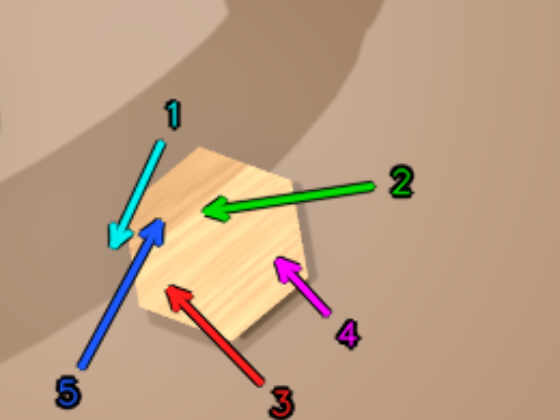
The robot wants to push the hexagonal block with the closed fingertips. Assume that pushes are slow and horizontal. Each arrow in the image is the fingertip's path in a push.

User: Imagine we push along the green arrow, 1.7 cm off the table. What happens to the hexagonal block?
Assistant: It slides, and turns counterclockwise by about 30° (seen from above).
